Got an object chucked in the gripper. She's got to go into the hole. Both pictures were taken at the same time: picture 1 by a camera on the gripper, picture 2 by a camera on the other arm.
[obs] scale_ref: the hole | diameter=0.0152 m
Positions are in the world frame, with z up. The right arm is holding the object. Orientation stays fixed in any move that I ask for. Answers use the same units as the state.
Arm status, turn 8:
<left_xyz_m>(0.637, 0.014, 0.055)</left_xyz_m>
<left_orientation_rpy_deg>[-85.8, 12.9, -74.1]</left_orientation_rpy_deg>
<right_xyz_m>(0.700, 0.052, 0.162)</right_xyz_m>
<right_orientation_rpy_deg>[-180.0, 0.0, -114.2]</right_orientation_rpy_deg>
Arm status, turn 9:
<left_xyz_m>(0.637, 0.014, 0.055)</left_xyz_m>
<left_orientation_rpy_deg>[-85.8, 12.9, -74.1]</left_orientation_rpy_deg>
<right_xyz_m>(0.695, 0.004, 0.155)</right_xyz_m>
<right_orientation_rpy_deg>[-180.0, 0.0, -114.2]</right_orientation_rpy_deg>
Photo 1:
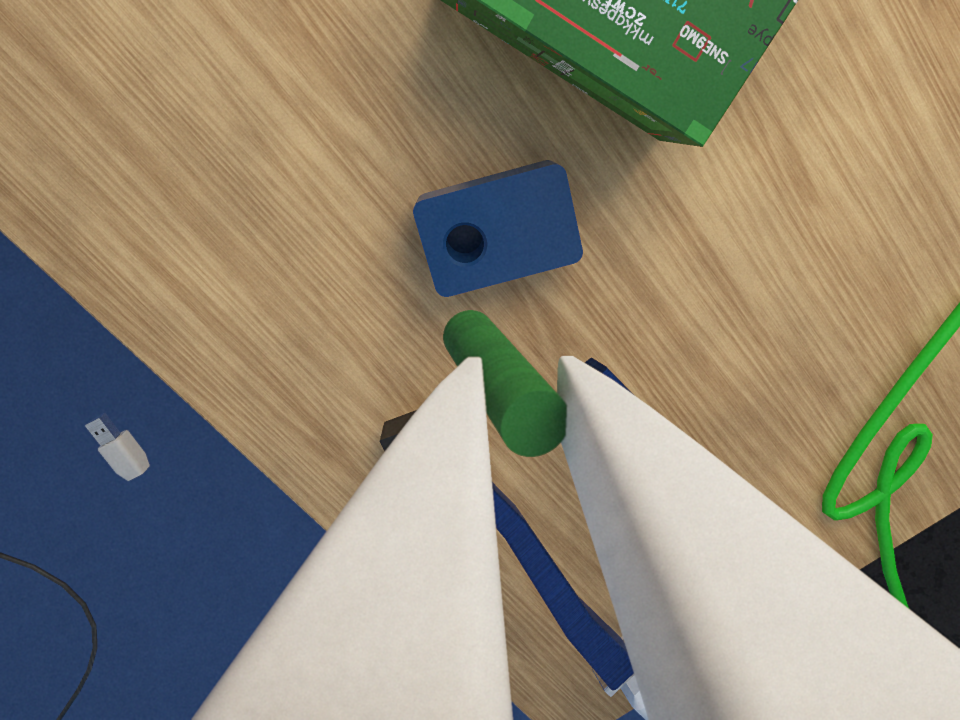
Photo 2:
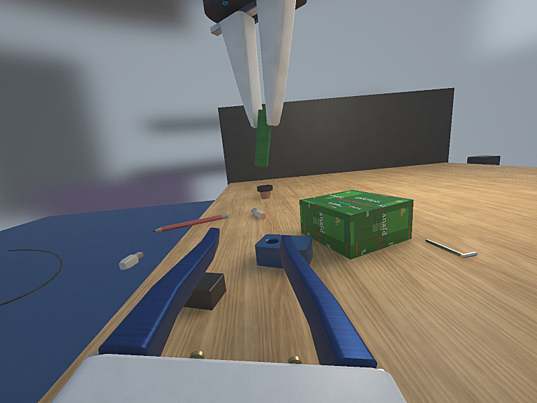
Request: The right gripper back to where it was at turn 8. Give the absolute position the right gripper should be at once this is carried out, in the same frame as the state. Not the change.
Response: (0.700, 0.052, 0.162)
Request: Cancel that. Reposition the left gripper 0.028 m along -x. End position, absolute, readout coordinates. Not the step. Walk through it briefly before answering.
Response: Now at (0.637, 0.014, 0.055)
Move by (-0.028, 0.000, 0.000)
x: 0.637 - 0.028 = 0.609
y: 0.014 + 0.000 = 0.014
z: 0.055 + 0.000 = 0.055
Final answer: (0.609, 0.014, 0.055)
